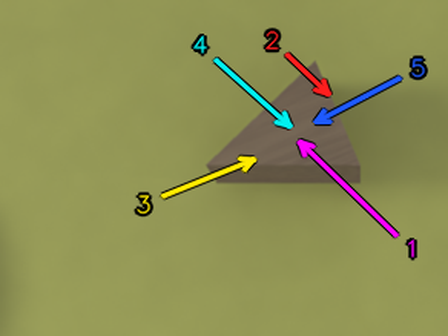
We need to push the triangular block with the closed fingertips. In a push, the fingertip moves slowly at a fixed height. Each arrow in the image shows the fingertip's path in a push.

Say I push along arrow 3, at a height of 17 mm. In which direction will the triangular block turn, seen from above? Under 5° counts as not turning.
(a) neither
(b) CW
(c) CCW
a
